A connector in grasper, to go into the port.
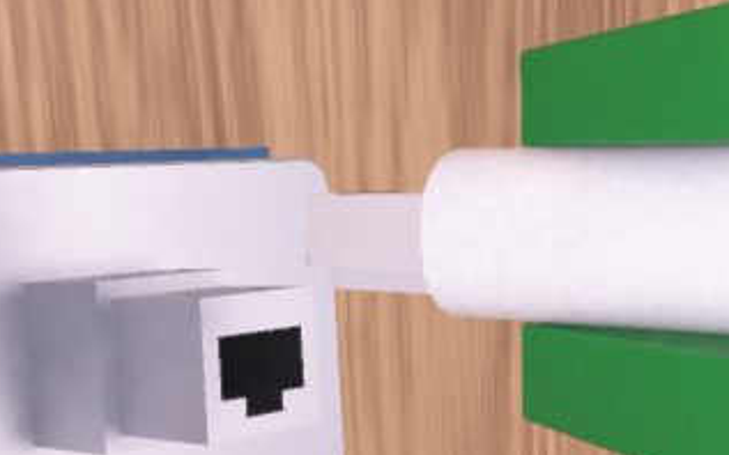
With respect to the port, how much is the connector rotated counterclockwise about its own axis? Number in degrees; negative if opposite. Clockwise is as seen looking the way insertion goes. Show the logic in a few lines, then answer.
Across its tip, its midline runs from x=344, y=181 to x=344, y=274
Matched to the port, that would run from x=343, y=181 to x=345, y=274
So it's rolled about 1° clockwise
Answer: -1

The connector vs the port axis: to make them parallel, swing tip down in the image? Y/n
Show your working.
Tip at x=344, y=227
30 mm back along its center line: x=628, y=235
If it were straight, that would be at x=603, y=216
The difference has a component of 17.0 px down in the image
At about 12.35 px/mm, that's 17.0 / 12.35 = 1.4 mm
Its rear end leans asin(1.4 / 30) = 3° that way, so its tip points up in the image
Answer: yes

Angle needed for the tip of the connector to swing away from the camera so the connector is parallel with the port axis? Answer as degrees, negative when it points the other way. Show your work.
Tip at x=344, y=227
30 mm back along its center line: x=628, y=235
If it were straight, that would be at x=603, y=216
The difference has a component of 27.1 px away from the camera
At about 7.34 px/mm, that's 27.1 / 7.34 = 3.7 mm
Its rear end leans asin(3.7 / 30) = 7° that way, so its tip points towards the camera
Answer: 7

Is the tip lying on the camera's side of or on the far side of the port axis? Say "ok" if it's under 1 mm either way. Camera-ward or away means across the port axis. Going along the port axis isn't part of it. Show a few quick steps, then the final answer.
Tip at x=344, y=227, port at x=262, y=362
Gap along the axis ≈ 23.7 mm
Pushed straight in, it lands at x=189, y=234
Its miss has a component of 74.8 px towards the camera
Scale that way ≈ 7.27 px/mm
Offset = 74.8 / 7.27 = 10.3 mm
Answer: camera's side
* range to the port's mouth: 16.4 cm
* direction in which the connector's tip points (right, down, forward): [-0.79, 0.00, 0.61]
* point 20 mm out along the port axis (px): x=392, y=369
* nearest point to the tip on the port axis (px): x=419, y=370
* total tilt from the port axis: 8 degrees
